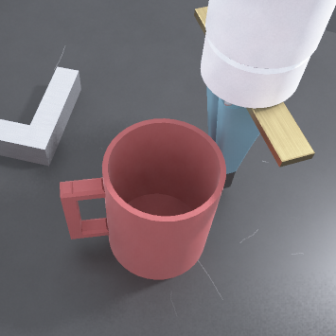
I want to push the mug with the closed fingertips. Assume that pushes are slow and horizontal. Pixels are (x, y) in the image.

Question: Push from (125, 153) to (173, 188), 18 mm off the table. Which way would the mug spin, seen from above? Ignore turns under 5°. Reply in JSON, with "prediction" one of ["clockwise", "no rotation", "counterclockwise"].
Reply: {"prediction": "clockwise"}
